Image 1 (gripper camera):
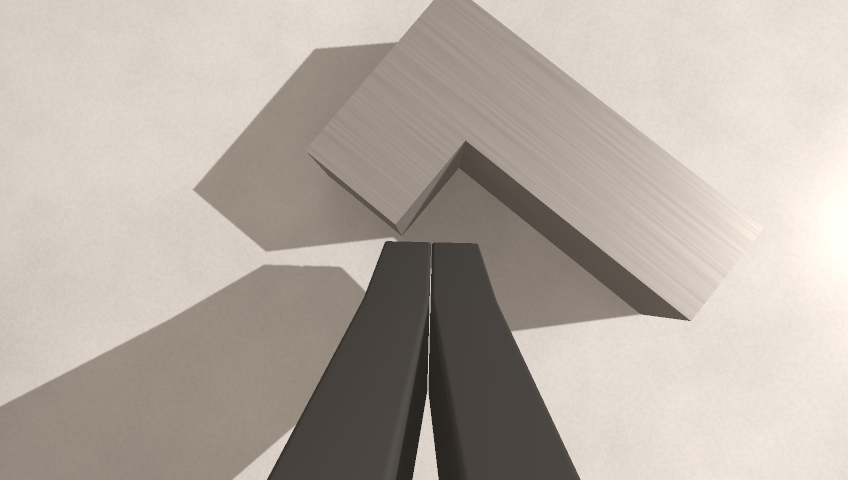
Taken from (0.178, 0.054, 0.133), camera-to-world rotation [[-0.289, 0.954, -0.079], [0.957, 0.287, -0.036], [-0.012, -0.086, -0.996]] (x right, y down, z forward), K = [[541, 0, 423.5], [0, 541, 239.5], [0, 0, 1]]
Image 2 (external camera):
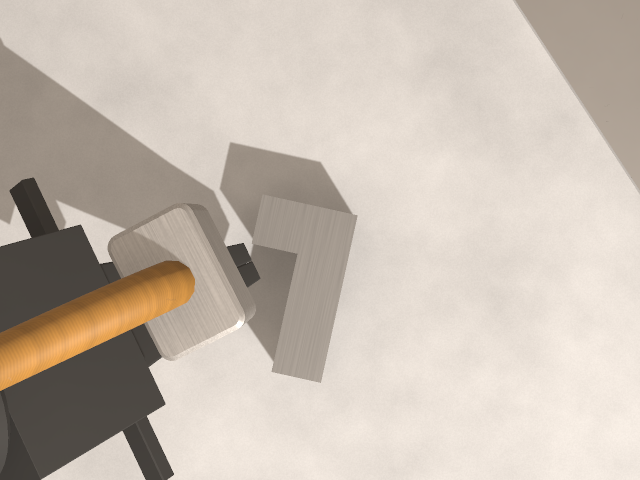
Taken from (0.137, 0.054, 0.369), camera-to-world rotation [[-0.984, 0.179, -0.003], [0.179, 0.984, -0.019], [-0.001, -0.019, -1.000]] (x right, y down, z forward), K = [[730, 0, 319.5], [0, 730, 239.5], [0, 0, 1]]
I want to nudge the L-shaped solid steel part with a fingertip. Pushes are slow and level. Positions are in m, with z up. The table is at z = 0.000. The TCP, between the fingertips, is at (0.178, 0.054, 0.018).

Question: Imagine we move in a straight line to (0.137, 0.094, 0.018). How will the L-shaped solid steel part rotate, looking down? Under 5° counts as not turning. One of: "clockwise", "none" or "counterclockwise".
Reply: counterclockwise

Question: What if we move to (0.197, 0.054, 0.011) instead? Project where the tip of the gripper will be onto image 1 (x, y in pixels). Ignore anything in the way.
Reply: (406, 370)
